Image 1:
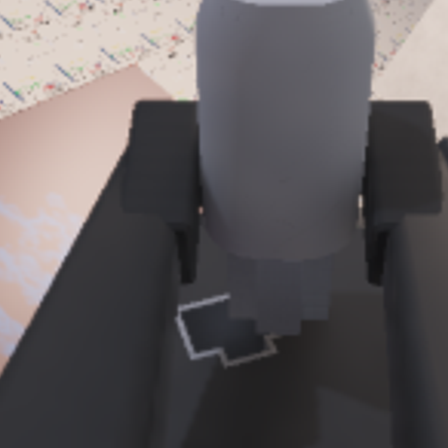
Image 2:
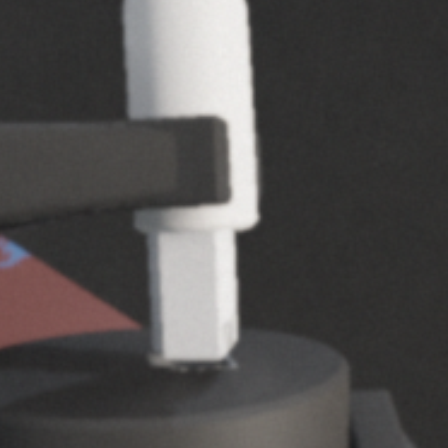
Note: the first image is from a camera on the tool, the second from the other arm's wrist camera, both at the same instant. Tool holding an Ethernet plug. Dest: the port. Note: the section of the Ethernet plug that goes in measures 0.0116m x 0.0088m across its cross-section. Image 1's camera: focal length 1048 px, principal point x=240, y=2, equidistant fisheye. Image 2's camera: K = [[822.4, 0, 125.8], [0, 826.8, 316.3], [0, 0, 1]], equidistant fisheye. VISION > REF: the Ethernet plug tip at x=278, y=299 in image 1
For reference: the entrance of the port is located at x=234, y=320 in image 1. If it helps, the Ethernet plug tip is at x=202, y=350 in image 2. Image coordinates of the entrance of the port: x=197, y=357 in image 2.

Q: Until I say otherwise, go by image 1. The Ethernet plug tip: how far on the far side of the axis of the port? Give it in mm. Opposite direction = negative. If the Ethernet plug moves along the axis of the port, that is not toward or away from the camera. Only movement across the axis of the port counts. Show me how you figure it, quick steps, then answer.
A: Image 1: leading end at x=278, y=299, port at x=234, y=320
Image 2: leading end at x=202, y=350, port at x=197, y=357
Let g be the gap along the axis, d the offset away from image 1's camera, and s the offset to the right in image 1
s ≈ 5.3 mm
In image 1 it looks 2.5 mm out along the axis: 0.6 g + 0.8 d - 0.03 s = 2.5
In image 2 it looks 0.8 mm out along the axis: 0.98 g - 0.04 d - 0.21 s = 0.8
Solving: g = 2.0 mm, d = 1.8 mm
Final answer: +1.8
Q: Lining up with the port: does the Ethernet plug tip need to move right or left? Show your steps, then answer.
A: Leading end at x=278, y=299, port at x=234, y=320
Gap along the axis ≈ 2.1 mm
Pushed straight in, it lands at x=278, y=309
Its miss has a component of 44.1 px right
Scale that way ≈ 8.32 px/mm
Offset = 44.1 / 8.32 = 5.3 mm
Final answer: Left
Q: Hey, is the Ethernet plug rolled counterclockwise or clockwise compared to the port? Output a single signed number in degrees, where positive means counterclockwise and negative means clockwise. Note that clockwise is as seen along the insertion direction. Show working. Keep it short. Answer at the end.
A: Across its leading end, its midline runs from x=230, y=298 to x=327, y=299
Matched to the port, that would run from x=232, y=311 to x=323, y=286
So it's rolled about 20° clockwise
Final answer: -20
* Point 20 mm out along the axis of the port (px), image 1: x=231, y=208
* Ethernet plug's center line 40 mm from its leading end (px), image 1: x=285, y=35
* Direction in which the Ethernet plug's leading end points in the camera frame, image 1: [0.01, 0.81, 0.58]
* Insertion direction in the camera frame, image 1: [0.01, 0.81, 0.58]
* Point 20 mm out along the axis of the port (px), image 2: x=190, y=202
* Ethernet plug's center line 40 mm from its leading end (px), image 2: x=186, y=20
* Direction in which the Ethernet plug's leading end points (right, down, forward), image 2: [0.05, 0.99, 0.16]
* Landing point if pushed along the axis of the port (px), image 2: x=202, y=366
